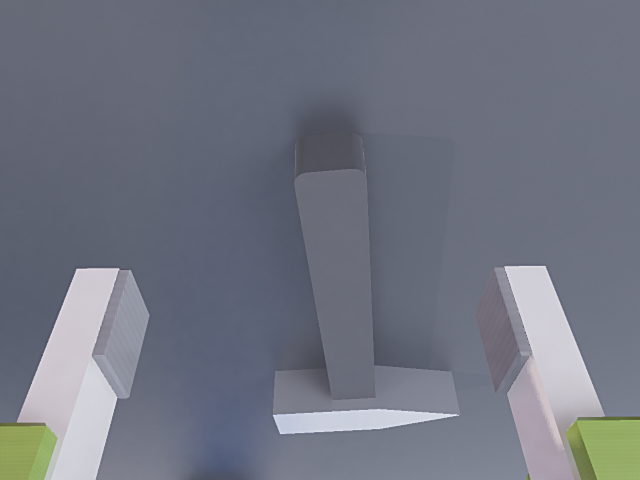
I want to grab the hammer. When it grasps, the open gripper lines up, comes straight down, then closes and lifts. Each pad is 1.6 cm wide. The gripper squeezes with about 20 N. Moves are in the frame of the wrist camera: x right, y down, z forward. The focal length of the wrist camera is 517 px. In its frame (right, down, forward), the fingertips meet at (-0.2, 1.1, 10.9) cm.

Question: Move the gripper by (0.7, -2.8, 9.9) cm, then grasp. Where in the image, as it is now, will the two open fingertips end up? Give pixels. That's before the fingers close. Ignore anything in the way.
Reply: (244, 196) and (422, 196)

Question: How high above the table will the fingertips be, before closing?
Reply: 0.7 cm

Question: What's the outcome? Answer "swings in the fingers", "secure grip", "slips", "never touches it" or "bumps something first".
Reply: swings in the fingers

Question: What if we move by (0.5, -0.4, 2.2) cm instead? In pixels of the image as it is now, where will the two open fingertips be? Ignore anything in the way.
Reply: (189, 268) and (474, 266)

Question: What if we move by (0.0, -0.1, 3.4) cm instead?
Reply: (182, 275) and (443, 274)

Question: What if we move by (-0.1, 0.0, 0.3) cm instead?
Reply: (142, 290) and (473, 288)

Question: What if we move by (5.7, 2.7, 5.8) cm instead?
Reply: (381, 357) and (603, 355)

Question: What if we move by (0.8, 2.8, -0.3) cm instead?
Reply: (173, 432) and (523, 428)

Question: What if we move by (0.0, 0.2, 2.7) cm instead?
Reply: (176, 289) and (450, 287)

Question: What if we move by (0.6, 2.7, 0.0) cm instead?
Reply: (167, 421) and (508, 418)

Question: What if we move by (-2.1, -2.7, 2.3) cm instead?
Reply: (91, 177) and (373, 176)
